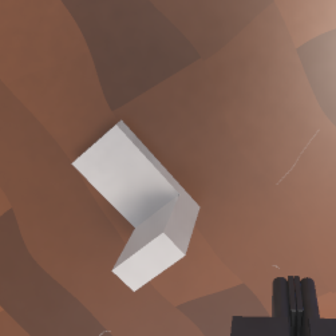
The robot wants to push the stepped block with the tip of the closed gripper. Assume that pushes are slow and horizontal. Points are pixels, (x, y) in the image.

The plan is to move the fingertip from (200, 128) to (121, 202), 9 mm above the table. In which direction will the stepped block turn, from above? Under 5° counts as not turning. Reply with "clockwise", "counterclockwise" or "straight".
counterclockwise
